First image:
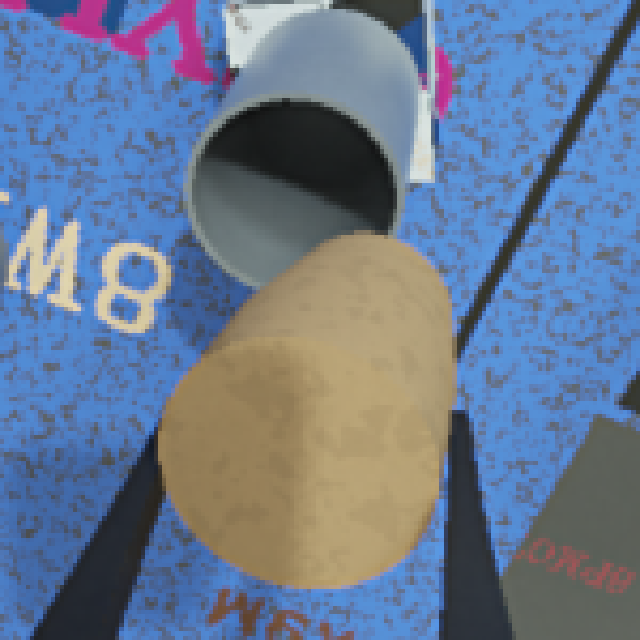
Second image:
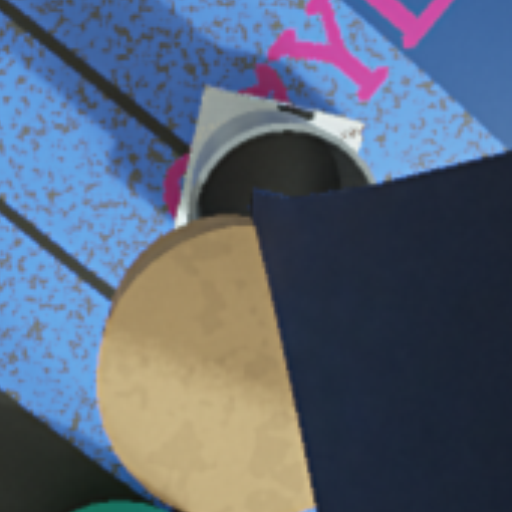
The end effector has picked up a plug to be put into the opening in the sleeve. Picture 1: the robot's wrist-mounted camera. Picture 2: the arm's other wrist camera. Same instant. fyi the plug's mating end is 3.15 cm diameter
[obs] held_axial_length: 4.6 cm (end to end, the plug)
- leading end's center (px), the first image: (368, 313)
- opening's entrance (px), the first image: (293, 197)
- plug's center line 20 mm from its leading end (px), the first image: (340, 372)
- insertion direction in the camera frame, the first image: [-0.01, -0.57, 0.82]
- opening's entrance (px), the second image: (286, 222)
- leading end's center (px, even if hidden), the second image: (208, 303)
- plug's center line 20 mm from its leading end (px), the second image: (223, 330)
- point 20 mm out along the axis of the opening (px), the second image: (297, 244)
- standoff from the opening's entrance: 19 mm
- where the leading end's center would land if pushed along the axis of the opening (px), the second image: (208, 276)
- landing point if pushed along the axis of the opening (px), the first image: (378, 258)
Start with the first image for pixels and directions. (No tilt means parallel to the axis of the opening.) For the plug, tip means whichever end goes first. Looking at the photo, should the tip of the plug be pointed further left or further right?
It should be pointed further left.
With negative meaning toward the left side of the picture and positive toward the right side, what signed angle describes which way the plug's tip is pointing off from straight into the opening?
+7°
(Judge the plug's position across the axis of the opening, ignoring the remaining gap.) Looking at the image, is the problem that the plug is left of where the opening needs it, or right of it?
It's right of it.
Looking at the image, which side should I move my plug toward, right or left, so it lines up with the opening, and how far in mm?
Left, 15 mm
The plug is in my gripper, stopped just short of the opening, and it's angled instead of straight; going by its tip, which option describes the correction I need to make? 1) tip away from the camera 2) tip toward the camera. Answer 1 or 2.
2
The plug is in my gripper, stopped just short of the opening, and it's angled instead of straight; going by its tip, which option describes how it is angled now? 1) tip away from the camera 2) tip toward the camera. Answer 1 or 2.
1
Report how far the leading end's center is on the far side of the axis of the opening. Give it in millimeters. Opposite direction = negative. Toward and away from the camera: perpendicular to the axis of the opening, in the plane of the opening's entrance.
+7
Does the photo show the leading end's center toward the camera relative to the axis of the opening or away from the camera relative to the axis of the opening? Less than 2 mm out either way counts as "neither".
away
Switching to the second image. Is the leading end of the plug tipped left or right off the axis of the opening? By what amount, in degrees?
6° left
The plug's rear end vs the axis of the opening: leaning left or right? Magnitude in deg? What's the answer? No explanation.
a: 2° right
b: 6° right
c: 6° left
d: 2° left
b
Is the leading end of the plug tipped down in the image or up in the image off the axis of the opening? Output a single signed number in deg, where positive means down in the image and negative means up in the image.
+4
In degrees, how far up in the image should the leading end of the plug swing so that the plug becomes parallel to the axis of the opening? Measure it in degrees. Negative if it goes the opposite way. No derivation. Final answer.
+4
